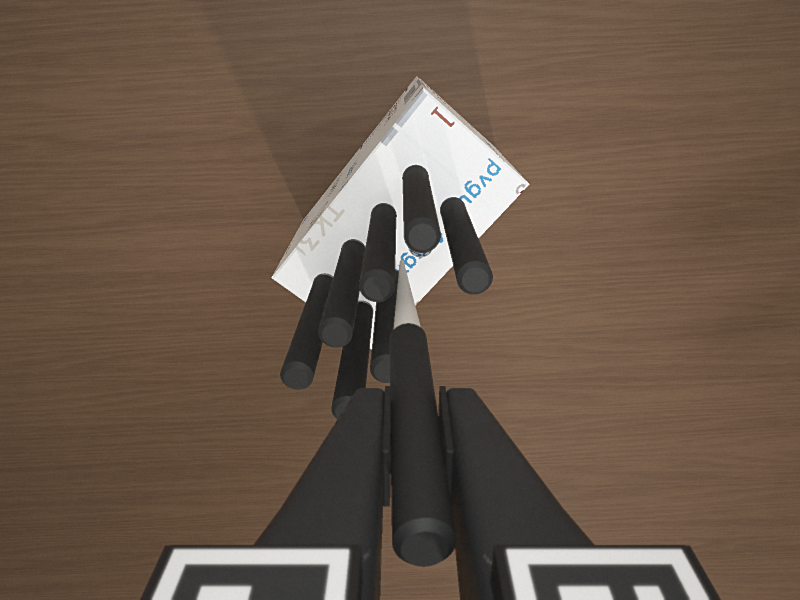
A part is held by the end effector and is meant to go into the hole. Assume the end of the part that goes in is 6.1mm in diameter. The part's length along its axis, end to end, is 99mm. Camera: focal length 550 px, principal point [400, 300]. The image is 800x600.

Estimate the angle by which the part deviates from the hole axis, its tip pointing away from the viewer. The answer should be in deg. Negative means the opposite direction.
1
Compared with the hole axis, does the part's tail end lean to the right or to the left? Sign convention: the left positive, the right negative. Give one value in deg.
-1
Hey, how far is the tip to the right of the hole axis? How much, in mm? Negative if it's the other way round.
-5.7
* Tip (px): [401, 261]
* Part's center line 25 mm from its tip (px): [404, 297]
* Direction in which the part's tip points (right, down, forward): [-0.02, -0.40, 0.92]
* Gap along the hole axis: 13.1 mm
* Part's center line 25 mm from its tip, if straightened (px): [402, 299]
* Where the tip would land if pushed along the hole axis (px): [401, 246]
